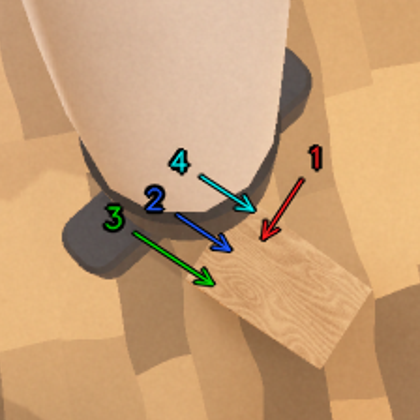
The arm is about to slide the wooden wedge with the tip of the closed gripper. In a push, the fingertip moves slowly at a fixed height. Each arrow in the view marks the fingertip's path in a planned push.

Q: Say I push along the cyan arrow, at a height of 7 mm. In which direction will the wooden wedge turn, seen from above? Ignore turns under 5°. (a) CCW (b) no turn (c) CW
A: c
